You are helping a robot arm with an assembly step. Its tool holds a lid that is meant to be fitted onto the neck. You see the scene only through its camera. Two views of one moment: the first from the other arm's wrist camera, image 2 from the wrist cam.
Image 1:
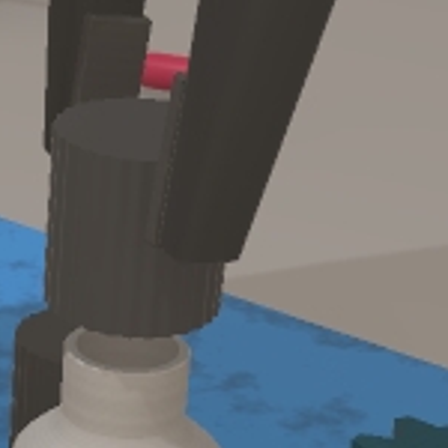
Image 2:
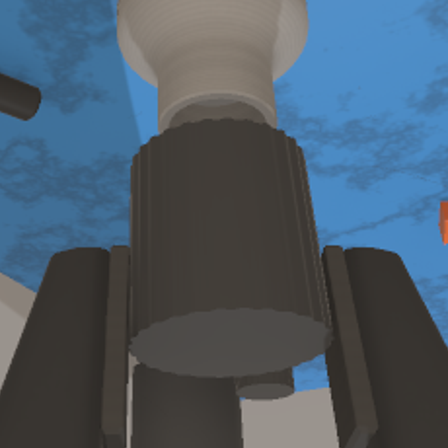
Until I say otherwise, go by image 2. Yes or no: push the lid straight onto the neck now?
Yes. It's lined up and straight, so guide it straight on.

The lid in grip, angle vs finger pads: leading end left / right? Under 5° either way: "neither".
neither
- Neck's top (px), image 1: (127, 346)
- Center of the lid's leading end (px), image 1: (131, 299)
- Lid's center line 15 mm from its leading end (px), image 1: (140, 194)
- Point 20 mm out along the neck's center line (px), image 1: (138, 206)
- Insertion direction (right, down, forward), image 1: [-0.04, 0.90, 0.44]
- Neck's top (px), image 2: (217, 128)
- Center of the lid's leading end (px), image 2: (217, 168)
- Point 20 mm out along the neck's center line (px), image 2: (224, 260)
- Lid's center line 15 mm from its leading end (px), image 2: (225, 272)
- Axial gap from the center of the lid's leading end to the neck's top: 7 mm
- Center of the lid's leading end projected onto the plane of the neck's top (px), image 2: (215, 127)
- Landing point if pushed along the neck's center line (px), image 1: (128, 344)

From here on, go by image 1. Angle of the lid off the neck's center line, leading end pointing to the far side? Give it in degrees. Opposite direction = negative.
1
